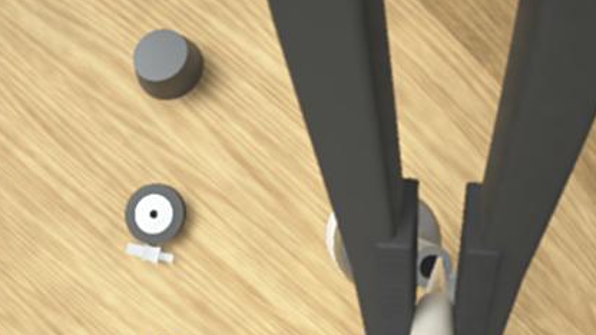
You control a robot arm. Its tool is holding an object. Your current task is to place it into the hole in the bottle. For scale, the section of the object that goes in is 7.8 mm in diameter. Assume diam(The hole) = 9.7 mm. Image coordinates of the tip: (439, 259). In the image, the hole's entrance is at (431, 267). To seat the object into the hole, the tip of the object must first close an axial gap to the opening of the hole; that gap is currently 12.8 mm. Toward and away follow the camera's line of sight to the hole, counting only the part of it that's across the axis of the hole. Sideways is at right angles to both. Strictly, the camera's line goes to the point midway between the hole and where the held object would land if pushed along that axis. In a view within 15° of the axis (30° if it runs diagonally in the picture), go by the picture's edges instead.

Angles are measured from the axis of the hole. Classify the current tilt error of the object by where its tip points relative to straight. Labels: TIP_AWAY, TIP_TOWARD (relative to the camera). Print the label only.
TIP_AWAY

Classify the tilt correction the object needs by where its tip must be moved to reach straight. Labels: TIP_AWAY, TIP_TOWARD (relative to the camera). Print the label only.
TIP_TOWARD

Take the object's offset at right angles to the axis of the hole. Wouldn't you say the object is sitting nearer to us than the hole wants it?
Yes

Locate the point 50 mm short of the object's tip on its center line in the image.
(434, 314)

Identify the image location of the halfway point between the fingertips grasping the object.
(433, 327)

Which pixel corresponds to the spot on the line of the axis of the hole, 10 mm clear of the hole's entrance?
(440, 272)

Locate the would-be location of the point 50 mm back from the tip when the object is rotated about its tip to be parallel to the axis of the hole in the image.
(501, 291)

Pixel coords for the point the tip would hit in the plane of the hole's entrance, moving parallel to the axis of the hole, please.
(428, 253)

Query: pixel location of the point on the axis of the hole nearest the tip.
(442, 273)
